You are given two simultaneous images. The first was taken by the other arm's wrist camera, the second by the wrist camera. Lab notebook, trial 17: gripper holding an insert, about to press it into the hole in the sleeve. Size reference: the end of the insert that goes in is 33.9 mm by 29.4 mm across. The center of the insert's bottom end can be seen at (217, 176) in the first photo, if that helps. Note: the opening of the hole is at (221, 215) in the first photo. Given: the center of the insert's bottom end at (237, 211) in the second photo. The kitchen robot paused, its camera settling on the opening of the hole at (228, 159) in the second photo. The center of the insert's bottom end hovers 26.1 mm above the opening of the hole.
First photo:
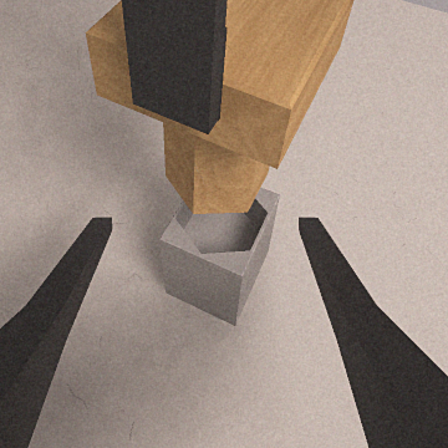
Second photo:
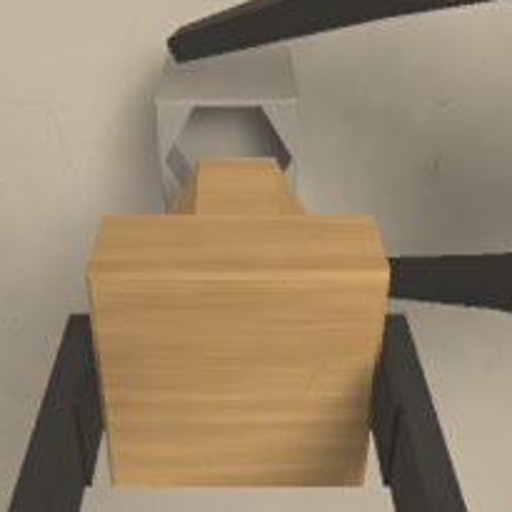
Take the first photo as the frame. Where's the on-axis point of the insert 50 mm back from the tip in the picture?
(226, 63)
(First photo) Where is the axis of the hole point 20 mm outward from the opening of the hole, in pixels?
(223, 184)
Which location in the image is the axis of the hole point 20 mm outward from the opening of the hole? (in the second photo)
(228, 194)
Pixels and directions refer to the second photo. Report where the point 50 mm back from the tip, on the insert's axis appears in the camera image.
(237, 331)
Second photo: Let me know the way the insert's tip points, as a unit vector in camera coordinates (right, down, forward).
[0.00, -0.55, 0.84]
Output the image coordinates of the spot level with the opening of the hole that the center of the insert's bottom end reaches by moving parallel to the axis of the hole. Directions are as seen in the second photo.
(237, 165)
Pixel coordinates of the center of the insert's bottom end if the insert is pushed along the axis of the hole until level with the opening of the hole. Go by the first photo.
(215, 218)
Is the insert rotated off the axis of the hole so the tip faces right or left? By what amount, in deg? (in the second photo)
0°
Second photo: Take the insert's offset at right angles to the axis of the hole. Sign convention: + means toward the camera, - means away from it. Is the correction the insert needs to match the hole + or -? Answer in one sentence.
The correction is +.
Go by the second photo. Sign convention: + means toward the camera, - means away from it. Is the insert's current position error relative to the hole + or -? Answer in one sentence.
The error is -.
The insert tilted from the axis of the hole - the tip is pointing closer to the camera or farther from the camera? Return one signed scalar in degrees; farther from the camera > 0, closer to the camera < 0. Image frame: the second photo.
1
